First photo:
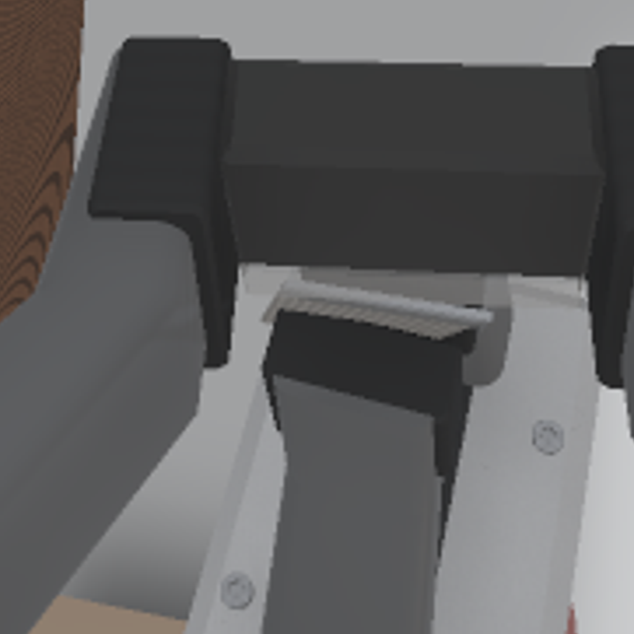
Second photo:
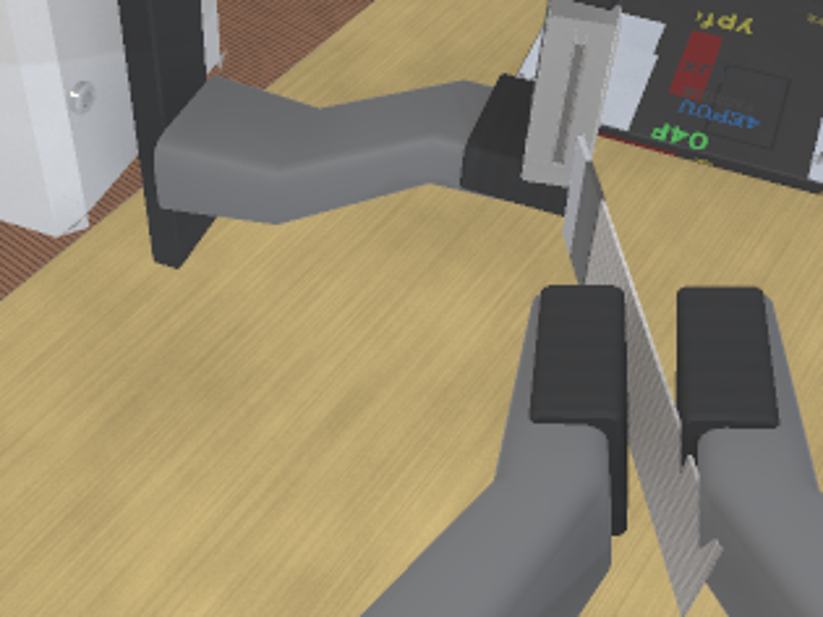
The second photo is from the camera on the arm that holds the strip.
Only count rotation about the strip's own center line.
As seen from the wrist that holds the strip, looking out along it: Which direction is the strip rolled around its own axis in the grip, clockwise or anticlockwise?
clockwise
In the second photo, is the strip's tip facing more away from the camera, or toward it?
away
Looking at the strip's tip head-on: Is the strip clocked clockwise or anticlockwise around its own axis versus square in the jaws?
anticlockwise
